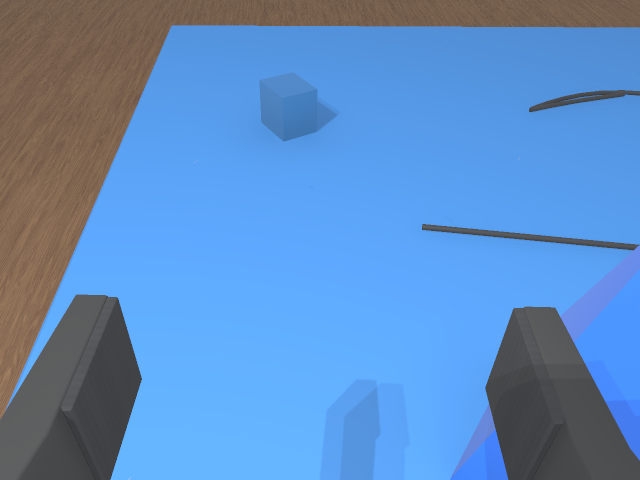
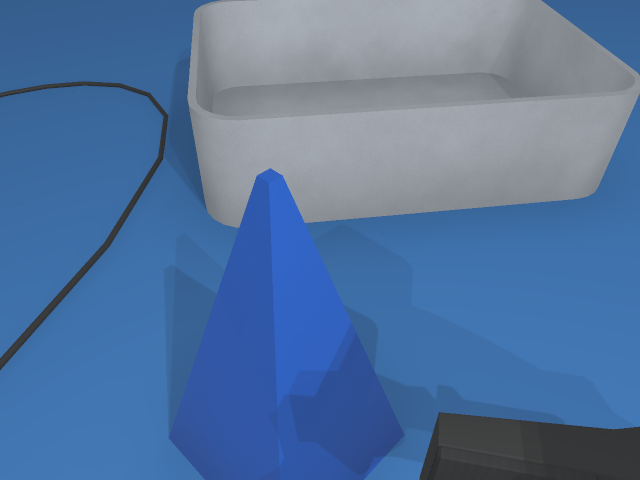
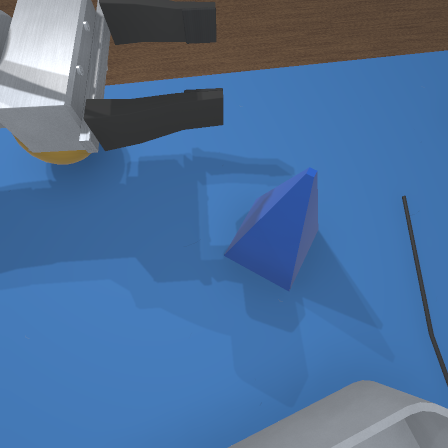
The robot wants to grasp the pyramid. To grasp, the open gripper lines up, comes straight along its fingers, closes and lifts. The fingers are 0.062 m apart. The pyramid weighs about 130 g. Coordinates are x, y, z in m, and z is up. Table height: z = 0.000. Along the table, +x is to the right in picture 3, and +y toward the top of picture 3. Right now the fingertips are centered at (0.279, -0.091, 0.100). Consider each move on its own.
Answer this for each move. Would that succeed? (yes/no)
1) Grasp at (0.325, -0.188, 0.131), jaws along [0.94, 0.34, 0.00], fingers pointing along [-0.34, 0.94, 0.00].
no
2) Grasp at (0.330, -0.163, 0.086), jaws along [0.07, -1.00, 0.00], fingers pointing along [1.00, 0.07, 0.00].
yes
